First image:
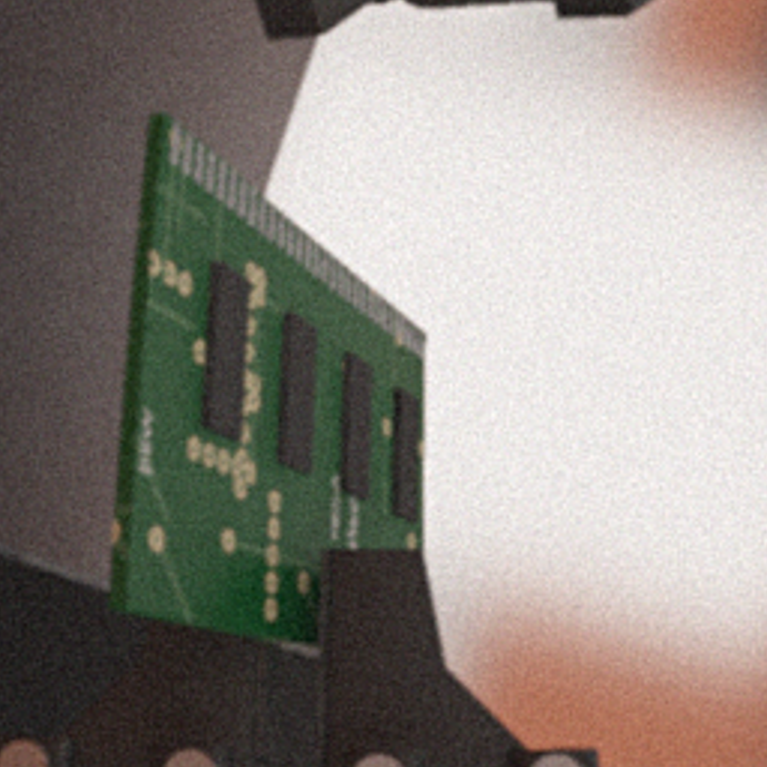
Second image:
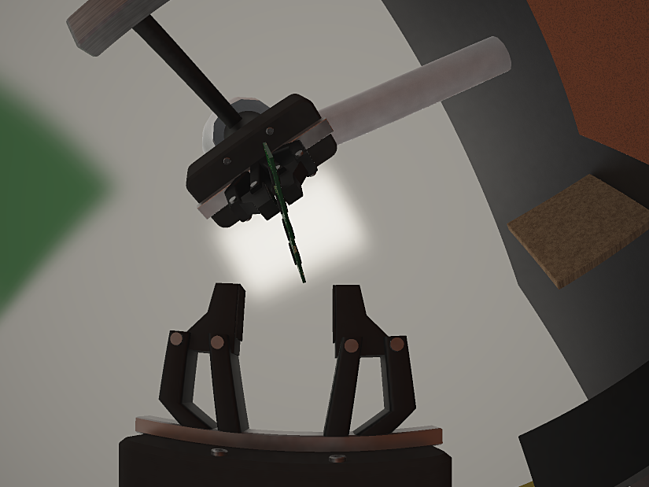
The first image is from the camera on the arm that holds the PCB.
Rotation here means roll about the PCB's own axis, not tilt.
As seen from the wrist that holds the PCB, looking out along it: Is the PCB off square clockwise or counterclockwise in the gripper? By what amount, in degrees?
Counterclockwise, 20.0°

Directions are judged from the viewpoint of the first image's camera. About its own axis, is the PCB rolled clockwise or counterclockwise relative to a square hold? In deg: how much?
Counterclockwise, 20.0°

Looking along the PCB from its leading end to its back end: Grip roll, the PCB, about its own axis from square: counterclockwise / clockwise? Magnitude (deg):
Clockwise, 20.0°

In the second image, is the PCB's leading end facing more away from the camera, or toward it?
Toward
